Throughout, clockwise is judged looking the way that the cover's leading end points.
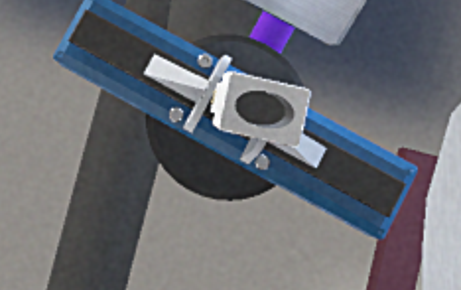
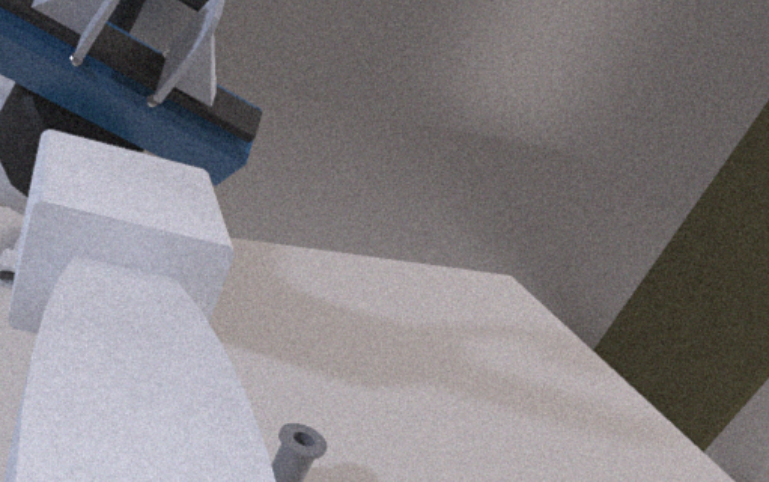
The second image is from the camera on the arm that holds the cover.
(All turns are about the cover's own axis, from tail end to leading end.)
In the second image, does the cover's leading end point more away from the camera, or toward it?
Away
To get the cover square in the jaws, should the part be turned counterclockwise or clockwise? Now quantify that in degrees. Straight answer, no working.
Counterclockwise, 16 deg
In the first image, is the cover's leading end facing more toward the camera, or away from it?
Toward
